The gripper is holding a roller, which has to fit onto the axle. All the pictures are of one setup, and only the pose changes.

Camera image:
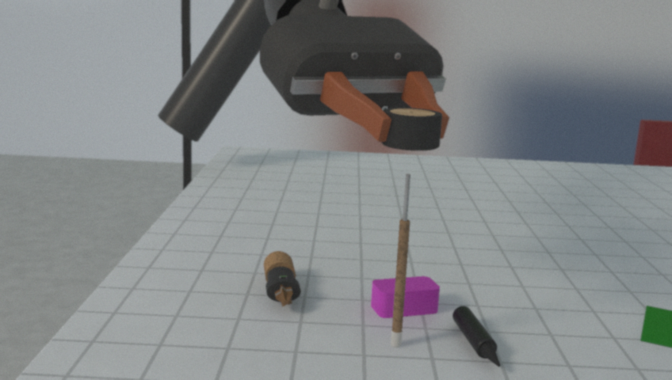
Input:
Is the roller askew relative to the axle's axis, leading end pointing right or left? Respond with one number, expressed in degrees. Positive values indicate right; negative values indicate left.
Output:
0
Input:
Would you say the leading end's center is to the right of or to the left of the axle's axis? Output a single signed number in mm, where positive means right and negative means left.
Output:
0.0
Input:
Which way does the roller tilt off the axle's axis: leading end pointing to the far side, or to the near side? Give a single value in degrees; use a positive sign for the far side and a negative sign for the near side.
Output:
0
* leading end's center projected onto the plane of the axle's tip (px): (408, 174)
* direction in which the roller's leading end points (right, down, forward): [-0.04, 0.97, 0.26]
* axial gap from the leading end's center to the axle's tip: 19.6 mm

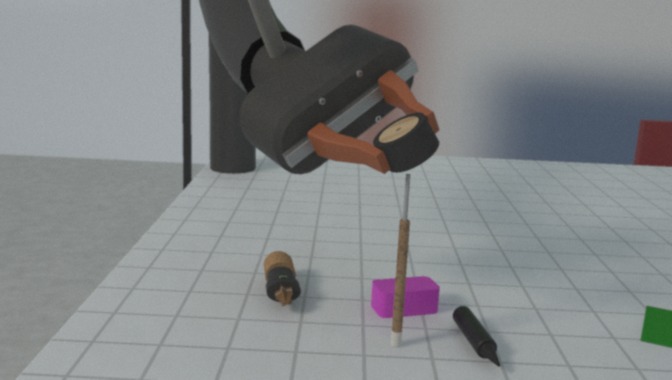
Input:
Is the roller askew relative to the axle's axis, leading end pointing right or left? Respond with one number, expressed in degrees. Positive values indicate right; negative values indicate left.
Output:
31
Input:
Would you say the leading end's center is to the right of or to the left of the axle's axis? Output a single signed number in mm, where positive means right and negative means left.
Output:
2.9
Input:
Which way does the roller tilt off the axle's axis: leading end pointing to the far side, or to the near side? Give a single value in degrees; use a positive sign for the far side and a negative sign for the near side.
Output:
14
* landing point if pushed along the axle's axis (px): (412, 173)
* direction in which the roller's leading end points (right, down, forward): [0.50, 0.79, 0.36]
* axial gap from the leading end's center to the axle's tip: 11.9 mm
